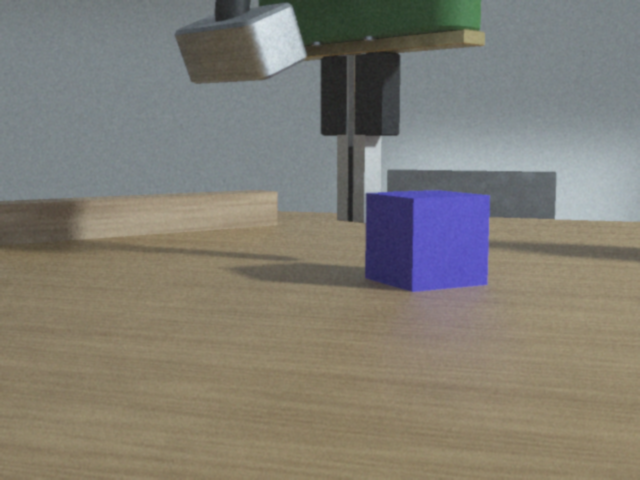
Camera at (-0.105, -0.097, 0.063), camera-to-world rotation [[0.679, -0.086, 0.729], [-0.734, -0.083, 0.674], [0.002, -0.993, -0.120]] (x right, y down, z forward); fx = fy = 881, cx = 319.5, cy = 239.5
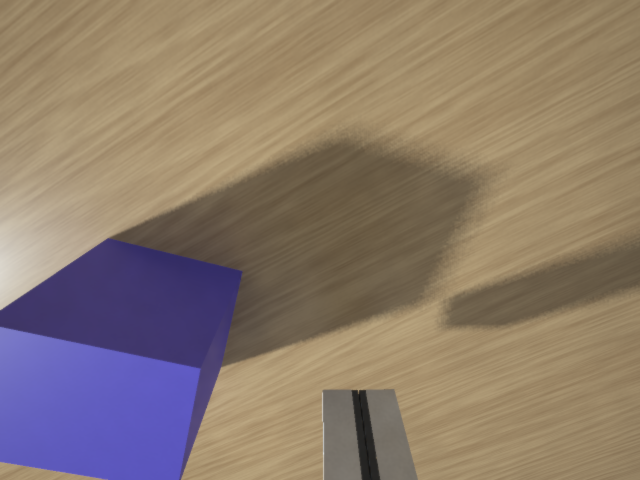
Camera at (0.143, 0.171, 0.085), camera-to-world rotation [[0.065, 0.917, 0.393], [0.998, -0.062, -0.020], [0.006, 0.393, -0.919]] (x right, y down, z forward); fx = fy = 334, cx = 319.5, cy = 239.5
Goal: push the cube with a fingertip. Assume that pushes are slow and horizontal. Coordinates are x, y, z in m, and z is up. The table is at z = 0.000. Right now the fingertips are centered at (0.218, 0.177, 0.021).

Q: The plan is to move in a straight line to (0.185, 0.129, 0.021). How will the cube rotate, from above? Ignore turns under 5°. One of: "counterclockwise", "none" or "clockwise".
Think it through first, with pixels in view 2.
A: The push goes from (357, 404) to (147, 310).
In view 2, it goes mostly left.
The center of mass is at (139, 352). Projected to the push's height, it's at (134, 358).
The push's line passes above the center of mass.
Pushing left, above the center of mass, turns it counterclockwise.
Answer: counterclockwise

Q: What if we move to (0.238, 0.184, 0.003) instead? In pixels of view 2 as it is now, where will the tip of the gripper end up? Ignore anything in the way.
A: (374, 402)
